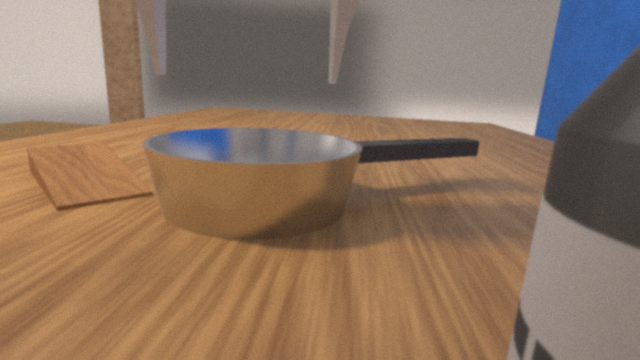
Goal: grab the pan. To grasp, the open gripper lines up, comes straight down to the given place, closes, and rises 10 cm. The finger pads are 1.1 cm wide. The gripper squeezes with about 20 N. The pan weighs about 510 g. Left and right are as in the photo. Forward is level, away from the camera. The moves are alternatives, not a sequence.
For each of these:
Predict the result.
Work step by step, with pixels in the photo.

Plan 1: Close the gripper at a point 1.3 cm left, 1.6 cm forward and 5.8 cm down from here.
Open fingertips: [159, 163] and [306, 166]
Their height above the table: 2.9 cm
Way in: a finger hits the pan at [150, 141].
Answer: A finger hits the pan on the way in.

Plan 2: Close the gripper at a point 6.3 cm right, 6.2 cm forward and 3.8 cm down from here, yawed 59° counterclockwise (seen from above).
Open fingertips: [316, 139] and [361, 126]
Their height above the table: 5.0 cm
Way in: clear.
Between the pads: nothing. They close 0.4 cm short of it.
Answer: The fingers miss it, and close on air.
